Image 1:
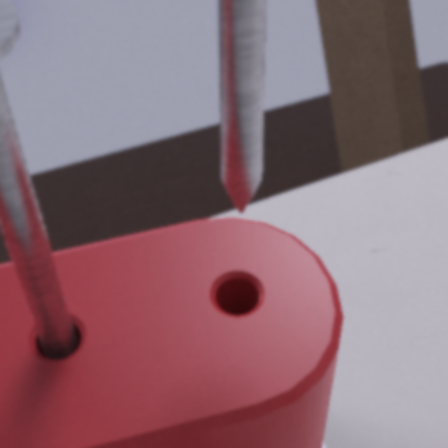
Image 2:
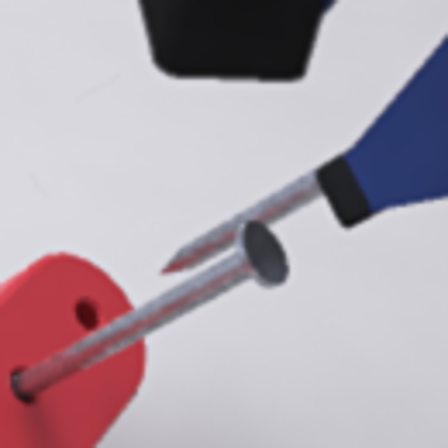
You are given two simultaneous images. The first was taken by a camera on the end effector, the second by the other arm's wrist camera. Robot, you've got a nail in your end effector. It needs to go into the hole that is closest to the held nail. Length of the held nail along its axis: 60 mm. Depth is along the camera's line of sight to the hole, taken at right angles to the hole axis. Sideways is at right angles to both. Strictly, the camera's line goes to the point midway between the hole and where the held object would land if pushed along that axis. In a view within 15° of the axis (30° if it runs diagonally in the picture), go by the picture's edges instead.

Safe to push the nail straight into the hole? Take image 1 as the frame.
Yes. It's lined up and straight, so slide it straight in.
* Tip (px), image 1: (241, 211)
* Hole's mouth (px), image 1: (237, 293)
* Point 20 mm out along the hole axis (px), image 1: (236, 164)
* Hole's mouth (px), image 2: (89, 314)
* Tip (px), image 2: (160, 273)
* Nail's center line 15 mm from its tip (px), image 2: (247, 223)
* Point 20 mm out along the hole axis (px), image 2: (195, 253)
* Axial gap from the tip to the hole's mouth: 13.6 mm
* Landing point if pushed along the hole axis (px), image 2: (91, 313)
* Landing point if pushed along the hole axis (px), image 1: (241, 293)
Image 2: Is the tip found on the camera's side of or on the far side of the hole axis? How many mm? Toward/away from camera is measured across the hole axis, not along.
0.4 mm to the far side
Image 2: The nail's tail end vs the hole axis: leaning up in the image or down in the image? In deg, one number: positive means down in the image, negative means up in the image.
0
